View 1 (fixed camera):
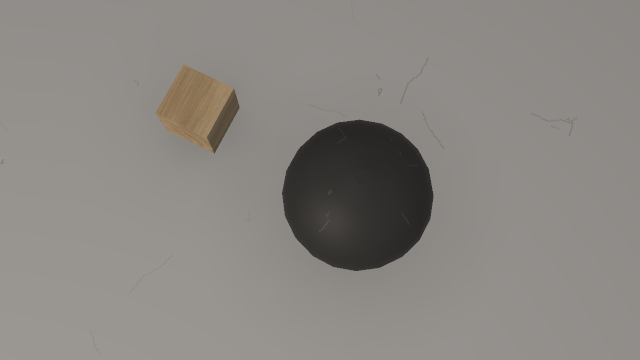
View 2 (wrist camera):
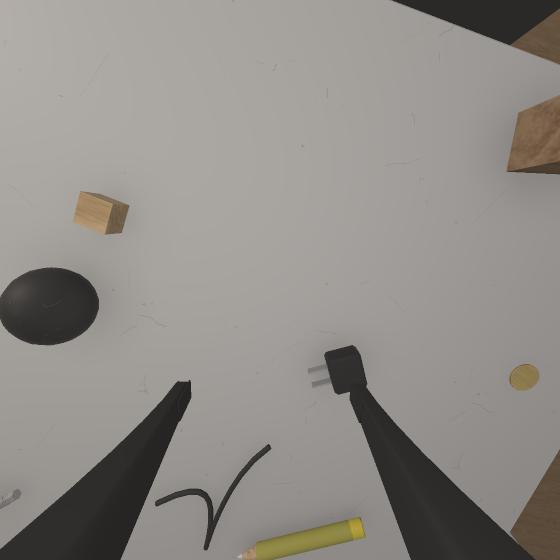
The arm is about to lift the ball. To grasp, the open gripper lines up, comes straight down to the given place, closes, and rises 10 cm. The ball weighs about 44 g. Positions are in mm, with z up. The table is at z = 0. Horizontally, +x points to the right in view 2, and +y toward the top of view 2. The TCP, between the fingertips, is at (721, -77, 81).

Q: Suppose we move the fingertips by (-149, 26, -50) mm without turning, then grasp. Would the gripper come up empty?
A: No.

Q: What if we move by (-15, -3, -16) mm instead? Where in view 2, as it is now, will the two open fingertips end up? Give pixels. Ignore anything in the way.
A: (173, 375) and (316, 377)

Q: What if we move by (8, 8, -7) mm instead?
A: (208, 366) and (361, 368)

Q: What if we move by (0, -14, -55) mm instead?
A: (215, 359) and (328, 361)

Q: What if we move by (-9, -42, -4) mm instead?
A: (182, 451) and (327, 452)

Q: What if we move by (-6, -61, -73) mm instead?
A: (214, 402) and (315, 403)

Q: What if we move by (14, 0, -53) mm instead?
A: (233, 342) and (349, 344)

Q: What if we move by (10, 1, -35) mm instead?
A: (222, 353) and (350, 355)

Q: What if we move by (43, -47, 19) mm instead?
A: (275, 496) and (441, 497)
